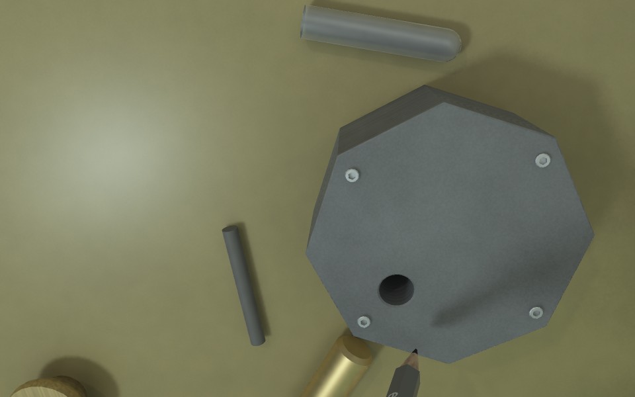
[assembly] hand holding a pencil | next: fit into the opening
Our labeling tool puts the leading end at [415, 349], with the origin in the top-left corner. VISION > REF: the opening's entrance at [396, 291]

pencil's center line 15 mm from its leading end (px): [408, 375]
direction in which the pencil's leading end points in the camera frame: [0.34, -0.28, 0.90]
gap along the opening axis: 11 mm
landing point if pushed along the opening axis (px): [412, 331]
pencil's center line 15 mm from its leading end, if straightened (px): [421, 378]

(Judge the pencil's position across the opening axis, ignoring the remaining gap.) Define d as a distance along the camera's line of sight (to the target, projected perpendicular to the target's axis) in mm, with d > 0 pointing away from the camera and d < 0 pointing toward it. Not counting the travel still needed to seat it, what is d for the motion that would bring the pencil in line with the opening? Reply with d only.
-18

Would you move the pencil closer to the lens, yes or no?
Yes

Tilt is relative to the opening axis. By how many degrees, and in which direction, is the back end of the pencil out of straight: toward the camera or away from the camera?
5°, toward the camera

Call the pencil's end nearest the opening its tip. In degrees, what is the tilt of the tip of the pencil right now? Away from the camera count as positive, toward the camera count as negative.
+5°

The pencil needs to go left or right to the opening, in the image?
Left

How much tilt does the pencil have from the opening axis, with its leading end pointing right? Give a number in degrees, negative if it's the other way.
16

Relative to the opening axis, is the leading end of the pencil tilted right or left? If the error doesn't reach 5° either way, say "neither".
right
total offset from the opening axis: 18 mm
